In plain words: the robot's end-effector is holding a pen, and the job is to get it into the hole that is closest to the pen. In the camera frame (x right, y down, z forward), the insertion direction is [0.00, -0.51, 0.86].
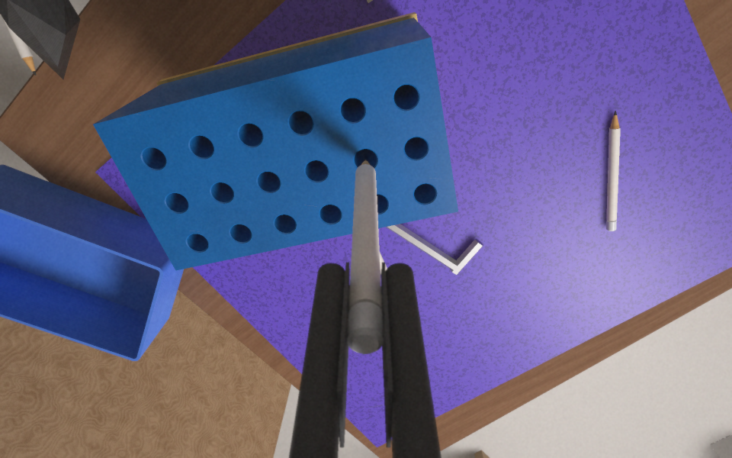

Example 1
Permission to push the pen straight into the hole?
Yes. It's lined up and straight, so guide it straight in.
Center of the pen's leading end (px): [365, 160]
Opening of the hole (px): [365, 160]
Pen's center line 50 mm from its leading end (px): [365, 225]
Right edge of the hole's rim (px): [377, 160]
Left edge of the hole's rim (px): [354, 160]
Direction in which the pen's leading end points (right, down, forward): [0.00, -0.51, 0.86]
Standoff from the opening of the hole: 0.0 cm
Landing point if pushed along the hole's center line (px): [365, 160]
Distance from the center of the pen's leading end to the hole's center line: 0.0 cm
